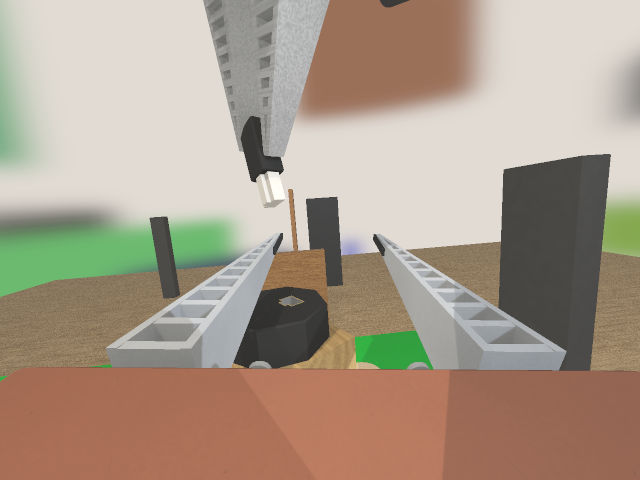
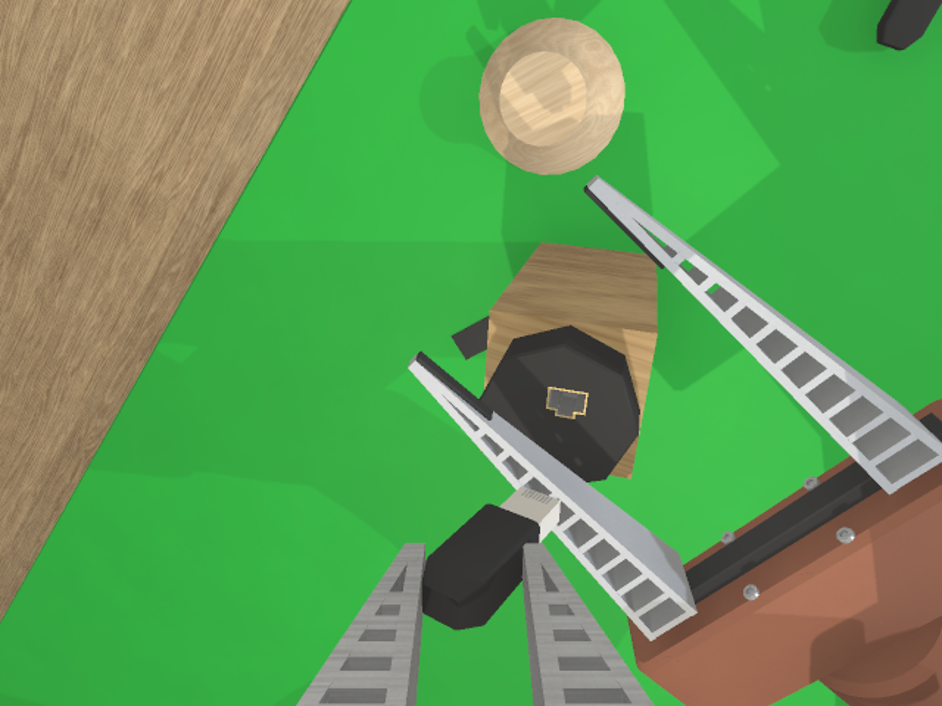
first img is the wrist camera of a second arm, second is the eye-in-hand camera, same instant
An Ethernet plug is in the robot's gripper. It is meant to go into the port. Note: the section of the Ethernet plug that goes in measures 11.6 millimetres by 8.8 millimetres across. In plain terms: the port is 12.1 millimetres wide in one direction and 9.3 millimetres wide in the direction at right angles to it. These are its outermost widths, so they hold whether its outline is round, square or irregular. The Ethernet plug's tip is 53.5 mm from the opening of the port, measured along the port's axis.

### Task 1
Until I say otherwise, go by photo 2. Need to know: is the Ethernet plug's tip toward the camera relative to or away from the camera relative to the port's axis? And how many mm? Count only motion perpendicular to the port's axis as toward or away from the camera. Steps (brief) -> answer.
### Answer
Photo 2: tip at (540, 503), port at (566, 400)
Photo 1: tip at (274, 203), port at (291, 300)
Let g be the gap along the axis, d the offset away from photo 2's camera, and s the offset to the right in photo 2
s ≈ 0.7 mm
In photo 2 it looks 28.0 mm out along the axis: 0.45 g + 0.89 d = 28.0
In photo 1 it looks 48.9 mm out along the axis: 0.93 g - 0.14 d - 0.34 s = 48.9
Solving: g = 53.5 mm, d = 4.4 mm
So: away, 4.4 mm
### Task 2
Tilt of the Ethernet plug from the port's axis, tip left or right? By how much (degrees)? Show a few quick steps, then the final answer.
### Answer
Tip at (540, 503)
30 mm back along its center line: (479, 566)
If it were straight, that would be at (518, 580)
The difference has a component of 42.1 px left
At about 4.47 px/mm, that's 42.1 / 4.47 = 9.4 mm
Its tail end leans asin(9.4 / 30) = 18° that way, so its tip points right
So: right, 18 deg
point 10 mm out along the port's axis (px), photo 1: (289, 283)
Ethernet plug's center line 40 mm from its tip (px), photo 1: (256, 132)
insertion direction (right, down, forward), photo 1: [0.07, 0.99, 0.15]
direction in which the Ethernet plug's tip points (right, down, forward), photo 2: [0.55, -0.30, 0.78]
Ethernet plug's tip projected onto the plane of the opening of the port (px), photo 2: (565, 412)
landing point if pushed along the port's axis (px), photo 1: (284, 303)
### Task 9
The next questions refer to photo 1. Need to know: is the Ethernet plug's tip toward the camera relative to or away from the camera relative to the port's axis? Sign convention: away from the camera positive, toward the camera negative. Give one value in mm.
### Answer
-2.3
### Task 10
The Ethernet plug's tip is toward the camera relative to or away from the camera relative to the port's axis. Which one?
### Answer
toward
